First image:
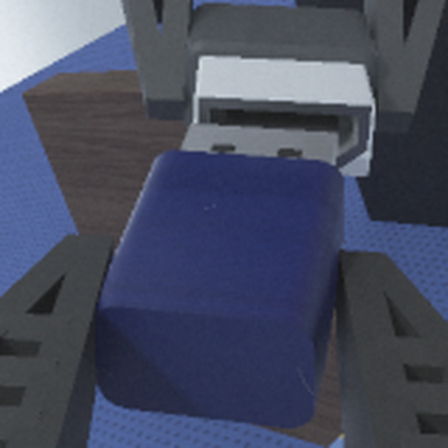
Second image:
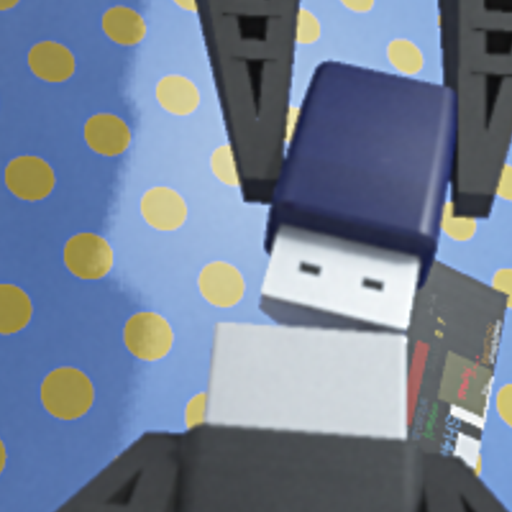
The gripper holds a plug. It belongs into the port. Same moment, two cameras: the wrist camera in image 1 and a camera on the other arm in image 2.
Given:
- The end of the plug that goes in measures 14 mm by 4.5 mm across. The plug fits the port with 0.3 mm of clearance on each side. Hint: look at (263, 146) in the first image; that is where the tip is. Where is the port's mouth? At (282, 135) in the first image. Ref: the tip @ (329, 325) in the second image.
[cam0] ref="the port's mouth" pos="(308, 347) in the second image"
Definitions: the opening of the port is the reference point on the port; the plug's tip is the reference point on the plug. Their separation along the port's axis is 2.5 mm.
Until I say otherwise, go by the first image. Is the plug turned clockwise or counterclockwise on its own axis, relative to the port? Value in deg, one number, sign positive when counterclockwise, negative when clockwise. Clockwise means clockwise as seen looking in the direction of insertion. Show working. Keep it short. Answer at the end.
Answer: Across its tip, its midline runs from (192, 142) to (337, 151)
Matched to the port, that would run from (192, 137) to (336, 156)
So it's rolled about 4° counterclockwise
=> 4
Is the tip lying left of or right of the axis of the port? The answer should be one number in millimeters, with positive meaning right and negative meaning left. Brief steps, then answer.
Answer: Tip at (263, 146), port at (282, 135)
Gap along the axis ≈ 2.5 mm
Pushed straight in, it lands at (263, 135)
Its miss has a component of 19.0 px left
Scale that way ≈ 10.23 px/mm
Offset = 19.0 / 10.23 = 1.9 mm
=> -1.9
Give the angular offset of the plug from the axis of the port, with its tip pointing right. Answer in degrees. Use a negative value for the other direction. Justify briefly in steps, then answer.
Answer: Tip at (263, 146)
30 mm back along its center line: (203, 362)
If it were straight, that would be at (267, 329)
The difference has a component of 65.9 px left
At about 13.79 px/mm, that's 65.9 / 13.79 = 4.8 mm
Its back end leans asin(4.8 / 30) = 9° that way, so its tip points right
=> 9
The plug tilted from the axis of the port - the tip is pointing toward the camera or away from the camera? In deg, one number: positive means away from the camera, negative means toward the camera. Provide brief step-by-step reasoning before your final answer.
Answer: Tip at (263, 146)
30 mm back along its center line: (203, 362)
If it were straight, that would be at (267, 329)
The difference has a component of 37.1 px away from the camera
At about 11.64 px/mm, that's 37.1 / 11.64 = 3.2 mm
Its back end leans asin(3.2 / 30) = 6° that way, so its tip points toward the camera
=> -6
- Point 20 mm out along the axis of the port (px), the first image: (288, 239)
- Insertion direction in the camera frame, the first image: [0.06, -0.35, 0.93]
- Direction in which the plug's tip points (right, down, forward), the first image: [0.21, -0.45, 0.87]
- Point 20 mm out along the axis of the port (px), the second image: (320, 172)
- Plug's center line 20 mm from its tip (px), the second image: (365, 172)
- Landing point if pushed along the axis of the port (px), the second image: (328, 349)
